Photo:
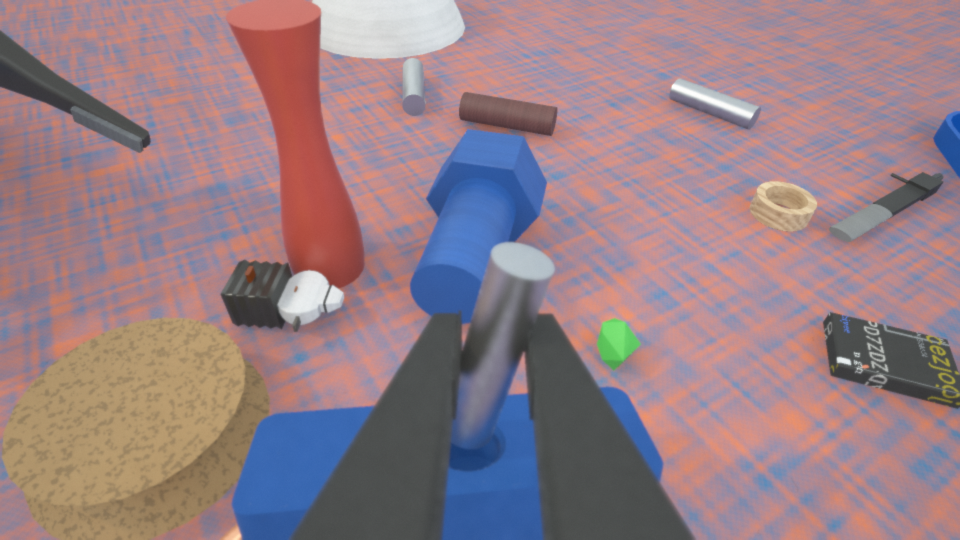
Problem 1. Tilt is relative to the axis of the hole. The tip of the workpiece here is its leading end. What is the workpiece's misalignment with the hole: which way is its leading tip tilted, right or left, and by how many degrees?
Left, 14 degrees

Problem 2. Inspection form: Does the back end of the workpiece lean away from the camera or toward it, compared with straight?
The back end leans 7° toward the camera.

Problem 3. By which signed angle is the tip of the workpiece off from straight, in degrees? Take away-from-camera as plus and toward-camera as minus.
+7°

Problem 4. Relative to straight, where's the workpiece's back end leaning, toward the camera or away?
It's leaning toward the camera.
